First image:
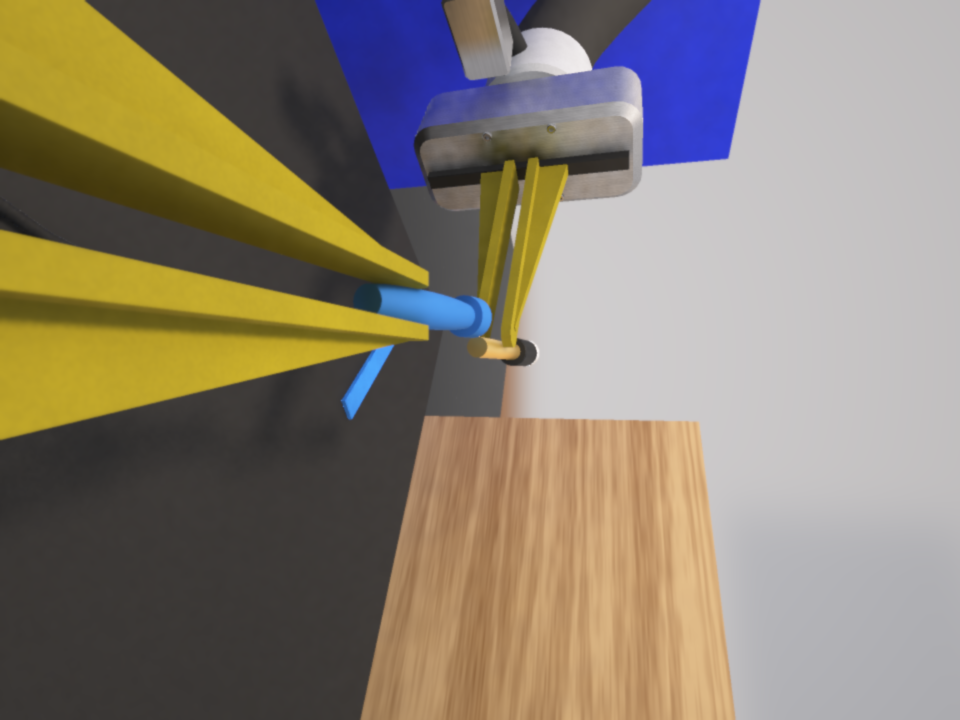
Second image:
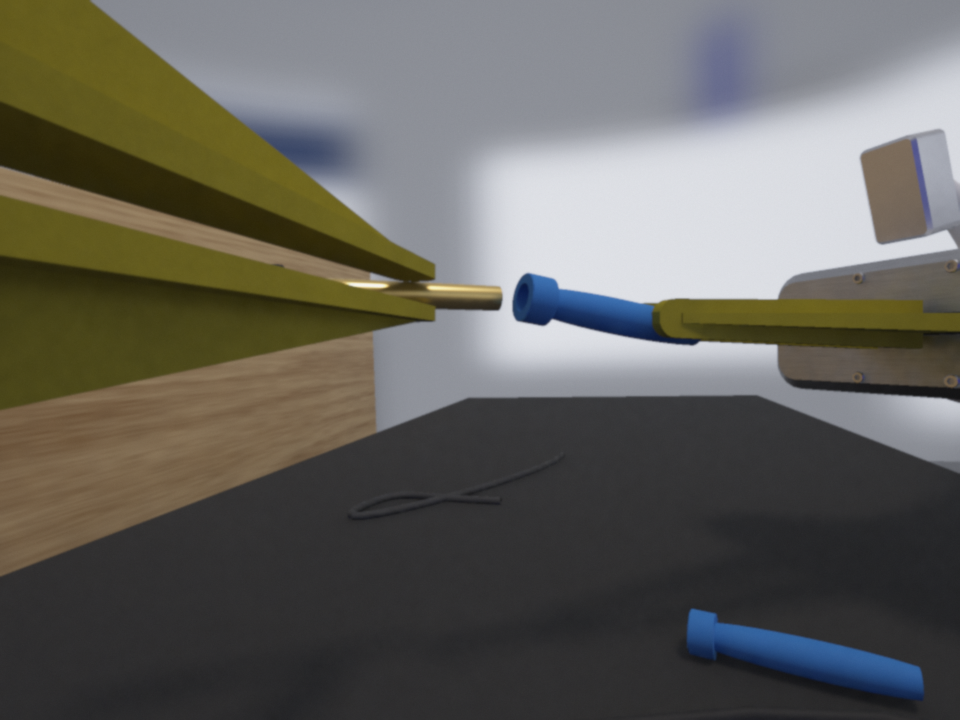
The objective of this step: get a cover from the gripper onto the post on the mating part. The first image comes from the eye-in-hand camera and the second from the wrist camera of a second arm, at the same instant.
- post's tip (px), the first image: (477, 347)
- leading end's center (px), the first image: (473, 317)
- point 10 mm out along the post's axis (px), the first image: (469, 346)
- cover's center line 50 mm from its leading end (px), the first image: (397, 305)
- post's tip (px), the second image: (498, 298)
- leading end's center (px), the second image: (522, 297)
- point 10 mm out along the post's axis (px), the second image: (527, 299)
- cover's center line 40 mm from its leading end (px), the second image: (634, 320)
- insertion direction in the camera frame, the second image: [-0.94, 0.00, -0.33]
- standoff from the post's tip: 3.4 mm
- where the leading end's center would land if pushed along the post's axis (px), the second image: (511, 296)
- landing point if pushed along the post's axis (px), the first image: (475, 318)
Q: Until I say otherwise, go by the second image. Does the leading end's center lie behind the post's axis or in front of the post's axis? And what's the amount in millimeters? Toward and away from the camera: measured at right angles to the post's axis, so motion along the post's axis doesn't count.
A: in front, 10.6 mm
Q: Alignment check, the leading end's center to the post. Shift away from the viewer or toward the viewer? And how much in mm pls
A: away, 10.6 mm
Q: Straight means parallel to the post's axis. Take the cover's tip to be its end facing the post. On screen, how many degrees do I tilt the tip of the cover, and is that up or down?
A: 9°, down
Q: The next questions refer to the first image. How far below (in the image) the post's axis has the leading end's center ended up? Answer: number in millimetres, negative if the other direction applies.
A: -10.2
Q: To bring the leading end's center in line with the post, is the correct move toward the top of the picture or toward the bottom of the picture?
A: down
